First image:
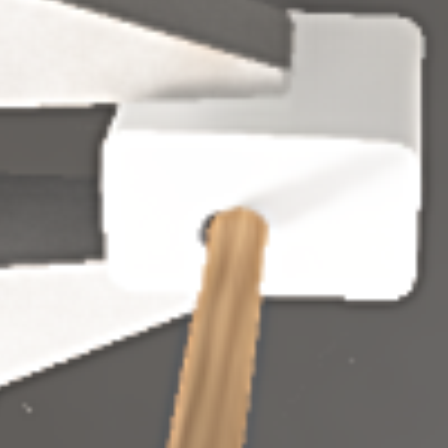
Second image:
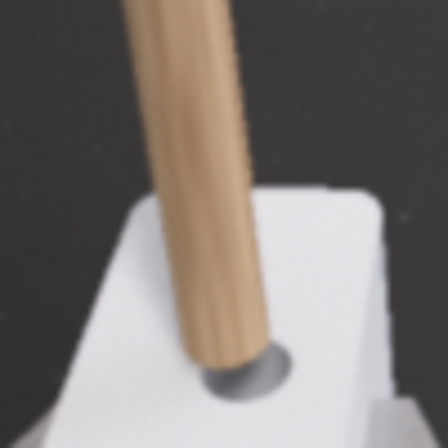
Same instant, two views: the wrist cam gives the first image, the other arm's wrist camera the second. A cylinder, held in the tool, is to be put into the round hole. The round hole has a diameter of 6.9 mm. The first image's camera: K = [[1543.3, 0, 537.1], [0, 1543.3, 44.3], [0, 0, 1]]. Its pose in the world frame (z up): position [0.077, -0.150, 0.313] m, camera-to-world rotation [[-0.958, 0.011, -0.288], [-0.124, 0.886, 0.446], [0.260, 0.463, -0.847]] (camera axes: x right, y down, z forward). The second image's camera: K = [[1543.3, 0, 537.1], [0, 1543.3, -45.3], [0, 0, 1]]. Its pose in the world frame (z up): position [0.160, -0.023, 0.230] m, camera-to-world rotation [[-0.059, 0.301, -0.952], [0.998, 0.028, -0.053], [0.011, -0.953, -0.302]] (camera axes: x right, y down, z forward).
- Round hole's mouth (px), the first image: [227, 235]
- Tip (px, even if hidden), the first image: [240, 229]
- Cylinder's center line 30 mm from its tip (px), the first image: [212, 402]
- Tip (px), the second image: [227, 344]
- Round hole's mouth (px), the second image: [246, 368]
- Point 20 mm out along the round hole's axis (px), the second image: [218, 150]
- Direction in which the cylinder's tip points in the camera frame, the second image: [0.02, 0.88, 0.47]
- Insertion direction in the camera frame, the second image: [0.00, 0.87, 0.49]
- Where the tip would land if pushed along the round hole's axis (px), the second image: [229, 354]
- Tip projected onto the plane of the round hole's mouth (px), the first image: [241, 224]
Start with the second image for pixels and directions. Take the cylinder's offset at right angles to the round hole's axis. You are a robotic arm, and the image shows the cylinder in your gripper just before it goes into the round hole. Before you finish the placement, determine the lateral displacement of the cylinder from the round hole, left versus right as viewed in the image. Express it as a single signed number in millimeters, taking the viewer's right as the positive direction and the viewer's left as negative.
-1.1 mm
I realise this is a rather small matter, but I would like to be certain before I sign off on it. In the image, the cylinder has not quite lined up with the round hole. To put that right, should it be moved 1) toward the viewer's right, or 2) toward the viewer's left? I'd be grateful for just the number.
1
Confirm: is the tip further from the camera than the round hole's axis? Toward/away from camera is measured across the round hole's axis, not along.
Yes
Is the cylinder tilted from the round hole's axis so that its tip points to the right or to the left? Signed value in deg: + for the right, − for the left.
1
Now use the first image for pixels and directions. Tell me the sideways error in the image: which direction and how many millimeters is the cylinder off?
Right, 1.2 mm
